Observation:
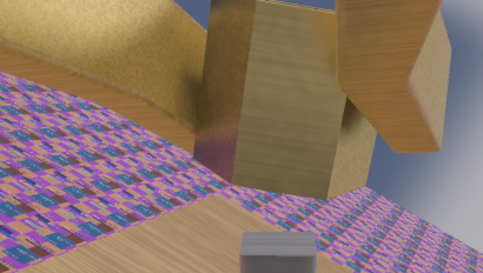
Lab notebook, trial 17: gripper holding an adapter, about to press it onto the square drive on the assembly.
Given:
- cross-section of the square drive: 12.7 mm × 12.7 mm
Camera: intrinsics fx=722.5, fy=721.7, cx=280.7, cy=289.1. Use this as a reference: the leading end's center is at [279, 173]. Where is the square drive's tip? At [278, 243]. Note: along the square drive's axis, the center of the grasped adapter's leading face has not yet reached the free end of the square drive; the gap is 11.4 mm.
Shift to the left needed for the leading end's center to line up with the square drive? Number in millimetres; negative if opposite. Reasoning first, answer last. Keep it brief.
Leading end at [279, 173], square drive at [278, 243]
Gap along the axis ≈ 11.4 mm
Pushed straight on, it lands at [279, 238]
Its miss has a component of 0.6 px to the right
Scale that way ≈ 5.78 px/mm
Offset = 0.6 / 5.78 = 0.1 mm
Final answer: 0.1

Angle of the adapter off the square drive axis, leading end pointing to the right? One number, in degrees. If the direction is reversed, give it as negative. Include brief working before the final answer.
Leading end at [279, 173]
20 mm back along its center line: [299, 51]
If it were straight, that would be at [280, 49]
The difference has a component of 19.2 px to the right
At about 6.32 px/mm, that's 19.2 / 6.32 = 3.0 mm
Its tail end leans asin(3.0 / 20) = 9° that way, so its leading end points to the left
Final answer: -9

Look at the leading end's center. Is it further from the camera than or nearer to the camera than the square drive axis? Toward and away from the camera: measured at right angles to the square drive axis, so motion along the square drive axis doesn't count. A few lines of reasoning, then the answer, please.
Leading end at [279, 173], square drive at [278, 243]
Gap along the axis ≈ 11.4 mm
Pushed straight on, it lands at [279, 238]
Its miss has a component of 5.0 px further from the camera
Scale that way ≈ 1.83 px/mm
Offset = 5.0 / 1.83 = 2.7 mm
Final answer: Further
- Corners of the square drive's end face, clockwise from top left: [243, 231], [313, 232], [317, 255], [239, 255]
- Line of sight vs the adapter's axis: 77°
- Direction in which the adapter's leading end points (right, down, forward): [-0.16, 0.91, 0.38]
